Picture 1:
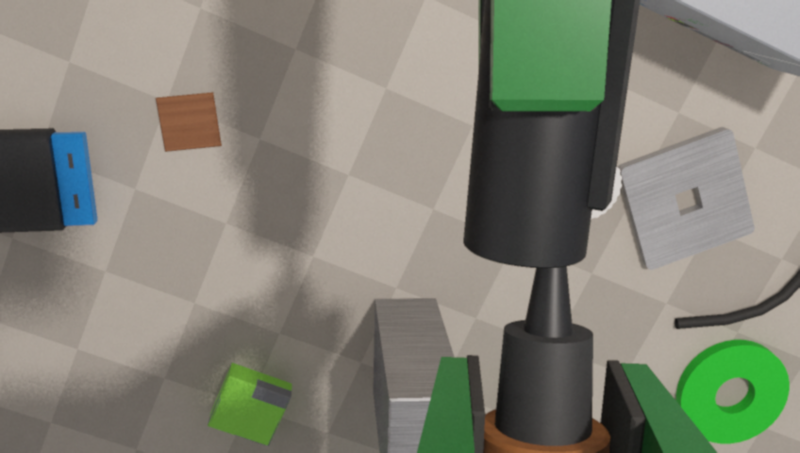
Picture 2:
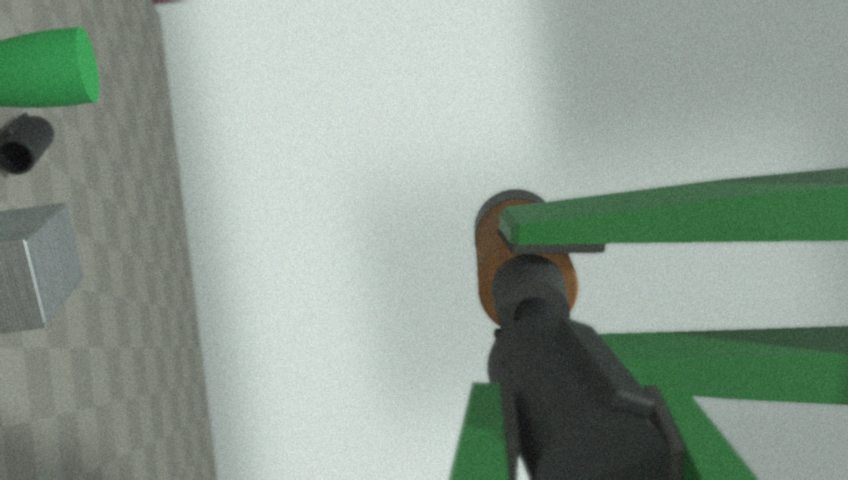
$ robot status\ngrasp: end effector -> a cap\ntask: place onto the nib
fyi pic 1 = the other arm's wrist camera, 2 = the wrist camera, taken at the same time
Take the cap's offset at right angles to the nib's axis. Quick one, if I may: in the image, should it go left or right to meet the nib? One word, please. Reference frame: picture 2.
right

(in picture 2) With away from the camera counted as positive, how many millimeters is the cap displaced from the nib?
4 mm

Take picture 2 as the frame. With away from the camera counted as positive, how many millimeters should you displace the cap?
-4 mm

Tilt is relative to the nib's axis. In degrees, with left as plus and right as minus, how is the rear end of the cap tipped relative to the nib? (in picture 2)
-8°

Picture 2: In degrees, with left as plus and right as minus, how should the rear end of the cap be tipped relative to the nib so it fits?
+8°

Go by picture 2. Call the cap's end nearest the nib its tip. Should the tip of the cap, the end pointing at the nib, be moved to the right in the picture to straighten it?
Yes
